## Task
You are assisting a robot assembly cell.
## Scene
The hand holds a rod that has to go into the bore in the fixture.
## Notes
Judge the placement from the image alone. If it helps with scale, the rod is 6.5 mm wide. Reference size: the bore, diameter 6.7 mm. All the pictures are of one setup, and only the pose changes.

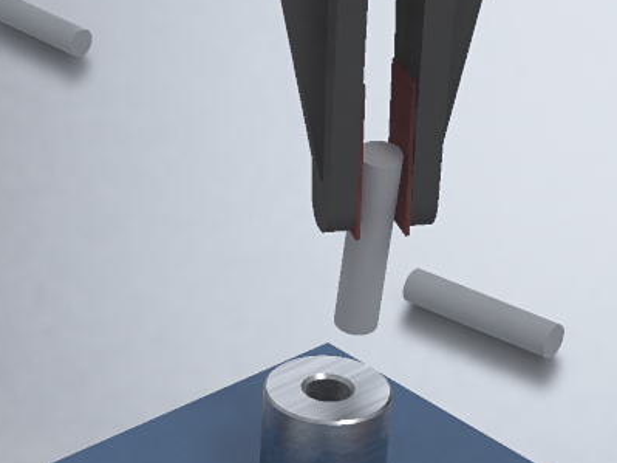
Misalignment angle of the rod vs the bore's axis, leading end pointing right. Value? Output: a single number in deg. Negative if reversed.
-3
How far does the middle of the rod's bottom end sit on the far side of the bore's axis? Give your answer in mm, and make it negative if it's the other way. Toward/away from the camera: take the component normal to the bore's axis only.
+8
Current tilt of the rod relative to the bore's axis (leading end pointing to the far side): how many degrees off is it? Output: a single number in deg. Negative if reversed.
+8

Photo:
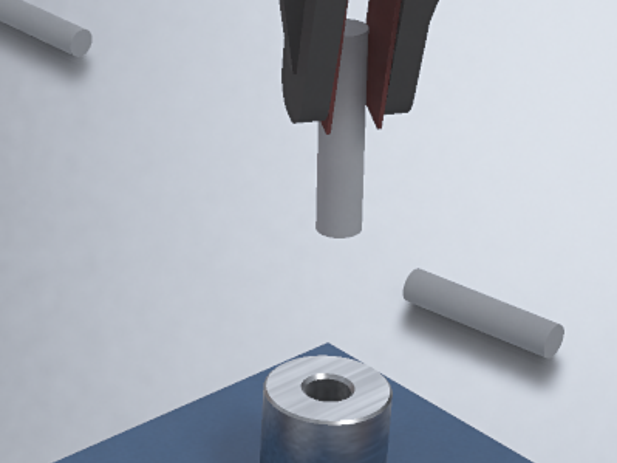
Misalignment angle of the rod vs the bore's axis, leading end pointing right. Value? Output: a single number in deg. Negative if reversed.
+2
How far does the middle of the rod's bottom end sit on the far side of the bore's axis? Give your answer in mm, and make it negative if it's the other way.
0
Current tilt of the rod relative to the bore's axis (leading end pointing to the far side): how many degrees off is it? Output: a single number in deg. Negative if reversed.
-2

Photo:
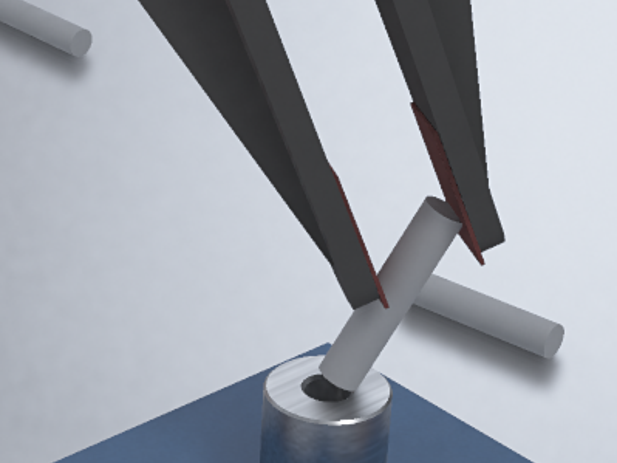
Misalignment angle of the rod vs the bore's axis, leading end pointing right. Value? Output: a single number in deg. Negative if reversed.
-26
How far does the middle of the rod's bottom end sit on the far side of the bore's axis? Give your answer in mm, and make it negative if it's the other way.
0
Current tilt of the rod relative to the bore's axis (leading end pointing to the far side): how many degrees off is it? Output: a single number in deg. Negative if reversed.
-7

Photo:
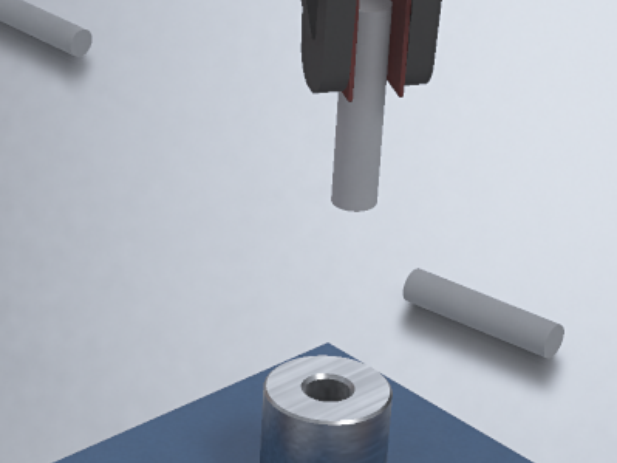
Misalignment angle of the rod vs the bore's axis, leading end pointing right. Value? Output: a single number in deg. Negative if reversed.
0
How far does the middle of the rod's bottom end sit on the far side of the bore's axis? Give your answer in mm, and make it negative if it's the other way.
+3
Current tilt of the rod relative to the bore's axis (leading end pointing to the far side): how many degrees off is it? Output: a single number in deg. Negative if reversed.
0

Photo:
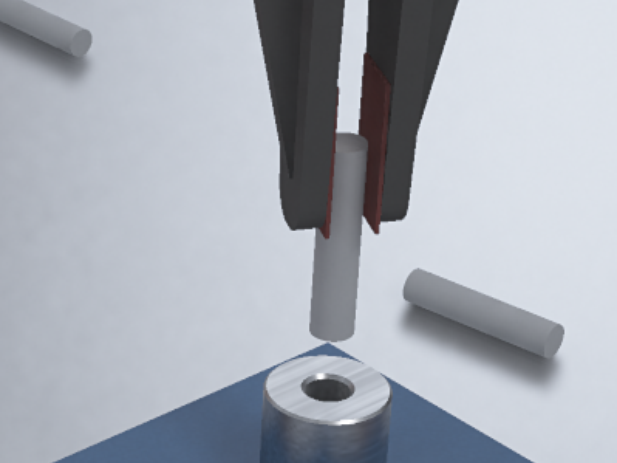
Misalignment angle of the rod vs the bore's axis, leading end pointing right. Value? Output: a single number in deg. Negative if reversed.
0
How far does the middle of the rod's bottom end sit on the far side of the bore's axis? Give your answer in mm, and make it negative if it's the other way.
0
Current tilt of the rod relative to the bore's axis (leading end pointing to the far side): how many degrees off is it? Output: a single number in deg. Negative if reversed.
0
